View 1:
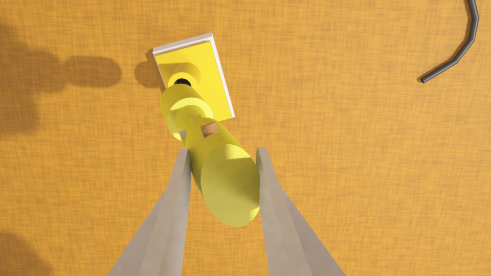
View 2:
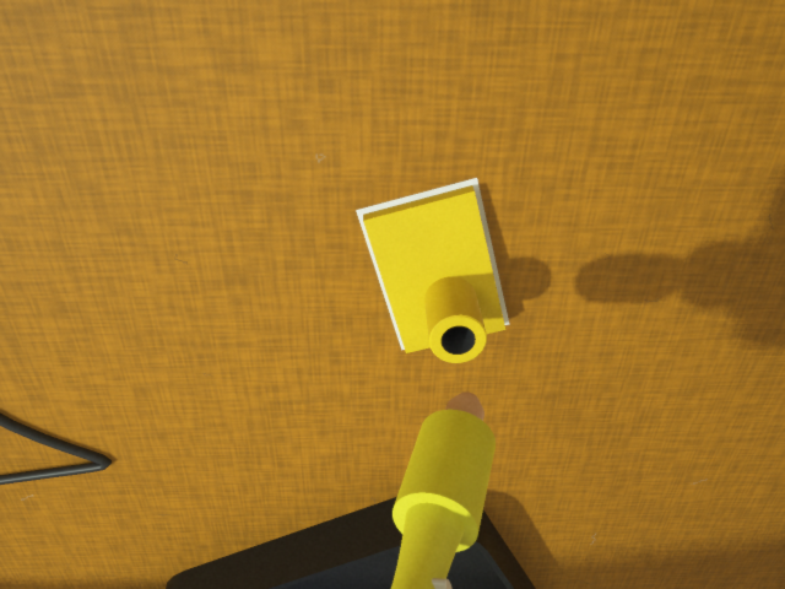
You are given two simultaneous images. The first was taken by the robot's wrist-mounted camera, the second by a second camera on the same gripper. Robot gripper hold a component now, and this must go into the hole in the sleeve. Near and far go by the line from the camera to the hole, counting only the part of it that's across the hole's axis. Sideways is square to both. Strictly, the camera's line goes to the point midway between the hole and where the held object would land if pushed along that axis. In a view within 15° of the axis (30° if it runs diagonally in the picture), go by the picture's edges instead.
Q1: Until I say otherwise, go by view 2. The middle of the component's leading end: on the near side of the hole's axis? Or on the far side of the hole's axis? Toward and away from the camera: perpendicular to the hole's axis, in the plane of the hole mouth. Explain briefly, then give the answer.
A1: View 2: leading end at (468,400), hole at (458,340)
View 1: leading end at (175,96), hole at (182,87)
Let g be the gap along the axis, d the offset away from view 2's camera, and s the offset to the right in view 2
s ≈ -0.4 mm
In view 2 it looks 15.1 mm out along the axis: 0.56 g + 0.83 d = 15.1
In view 1 it looks 5.2 mm out along the axis: 0.31 g - 0.76 d + 0.57 s = 5.2
Solving: g = 23.4 mm, d = 2.4 mm
Final answer: far side
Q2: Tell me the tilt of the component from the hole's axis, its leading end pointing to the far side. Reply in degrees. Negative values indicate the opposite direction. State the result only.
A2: 0
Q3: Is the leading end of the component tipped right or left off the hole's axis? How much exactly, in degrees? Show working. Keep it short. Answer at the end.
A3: Leading end at (468,400)
50 mm back along its center line: (420,576)
If it were straight, that would be at (500,574)
The difference has a component of 80.1 px left
At about 5.41 px/mm, that's 80.1 / 5.41 = 14.8 mm
Its back end leans asin(14.8 / 50) = 17° that way, so its leading end points right
Final answer: right, 17°
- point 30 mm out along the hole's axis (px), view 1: (174,105)
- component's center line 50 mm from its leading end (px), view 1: (197,130)
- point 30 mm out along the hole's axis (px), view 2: (471,409)
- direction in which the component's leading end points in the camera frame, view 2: [0.27, -0.53, 0.81]
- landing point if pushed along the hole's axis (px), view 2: (458,347)
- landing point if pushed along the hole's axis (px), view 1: (182,82)
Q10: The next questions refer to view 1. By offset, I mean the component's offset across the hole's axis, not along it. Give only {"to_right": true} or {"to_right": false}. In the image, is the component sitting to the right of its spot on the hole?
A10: {"to_right": false}
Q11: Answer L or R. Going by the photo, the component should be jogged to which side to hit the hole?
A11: R
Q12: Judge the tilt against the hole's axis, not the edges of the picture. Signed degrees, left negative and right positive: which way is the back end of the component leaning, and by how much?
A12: +14°
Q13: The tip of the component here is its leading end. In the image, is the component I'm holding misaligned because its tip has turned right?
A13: No
